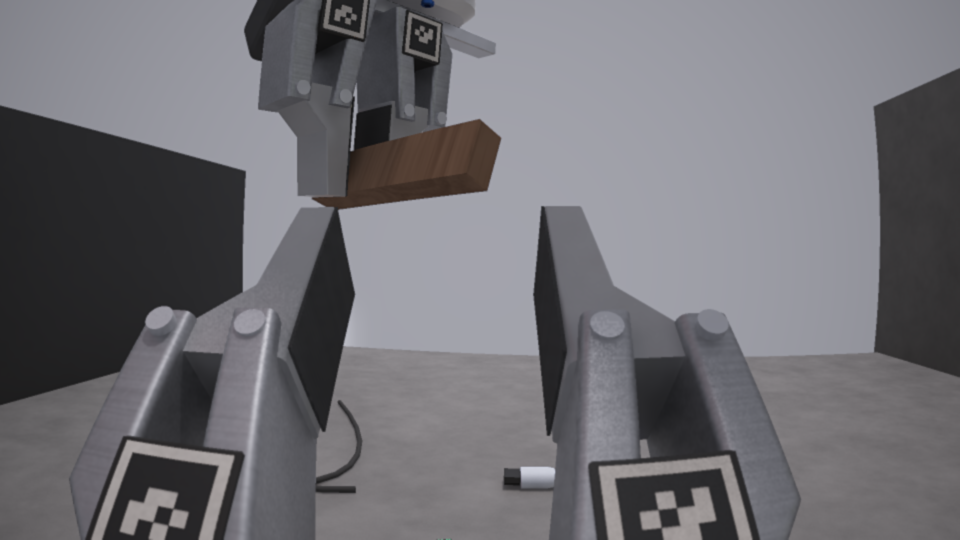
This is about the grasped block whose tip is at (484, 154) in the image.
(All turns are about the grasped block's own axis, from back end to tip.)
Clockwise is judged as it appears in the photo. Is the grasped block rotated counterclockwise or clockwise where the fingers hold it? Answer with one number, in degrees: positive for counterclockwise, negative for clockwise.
-21
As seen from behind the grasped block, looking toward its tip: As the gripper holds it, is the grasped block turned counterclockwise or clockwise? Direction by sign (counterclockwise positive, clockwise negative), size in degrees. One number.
21
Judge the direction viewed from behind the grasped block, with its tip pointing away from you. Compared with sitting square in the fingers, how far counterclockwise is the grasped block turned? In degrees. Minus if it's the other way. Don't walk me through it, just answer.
21
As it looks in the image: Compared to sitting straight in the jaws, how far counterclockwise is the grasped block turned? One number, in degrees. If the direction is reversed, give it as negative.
-21
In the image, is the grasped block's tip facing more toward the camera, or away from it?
Toward
